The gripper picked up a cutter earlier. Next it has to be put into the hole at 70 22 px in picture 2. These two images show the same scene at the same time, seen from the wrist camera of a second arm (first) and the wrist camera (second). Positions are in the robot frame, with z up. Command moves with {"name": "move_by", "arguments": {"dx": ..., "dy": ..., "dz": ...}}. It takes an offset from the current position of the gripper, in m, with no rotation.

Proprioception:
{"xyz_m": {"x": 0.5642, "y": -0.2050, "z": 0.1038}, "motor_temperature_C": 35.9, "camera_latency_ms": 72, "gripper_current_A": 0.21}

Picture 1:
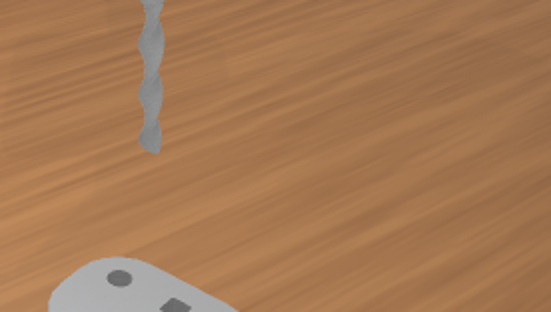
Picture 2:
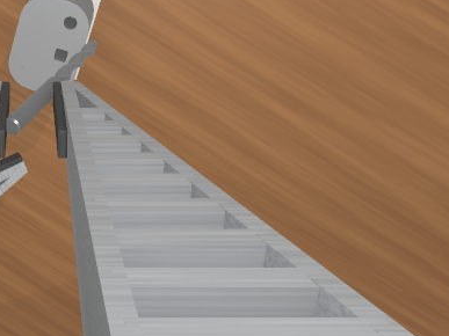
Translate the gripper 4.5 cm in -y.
{"name": "move_by", "arguments": {"dx": 0.0000, "dy": -0.0450, "dz": 0.0000}}

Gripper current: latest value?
0.21 A
